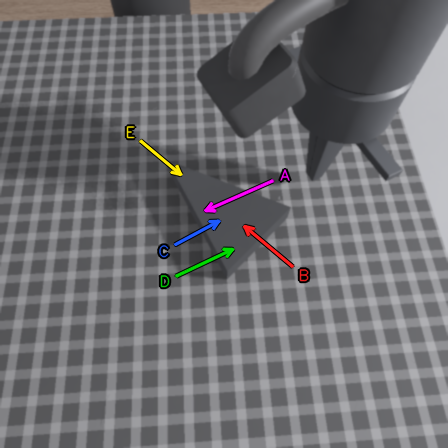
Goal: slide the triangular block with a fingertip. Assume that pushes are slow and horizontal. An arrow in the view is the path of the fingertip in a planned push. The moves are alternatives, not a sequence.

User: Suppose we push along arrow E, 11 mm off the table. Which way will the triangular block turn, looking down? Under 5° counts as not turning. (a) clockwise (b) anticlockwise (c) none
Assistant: c

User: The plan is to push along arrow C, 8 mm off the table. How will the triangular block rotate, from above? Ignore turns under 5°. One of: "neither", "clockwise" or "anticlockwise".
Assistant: neither

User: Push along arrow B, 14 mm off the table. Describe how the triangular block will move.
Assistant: It slides along with almost no turn.
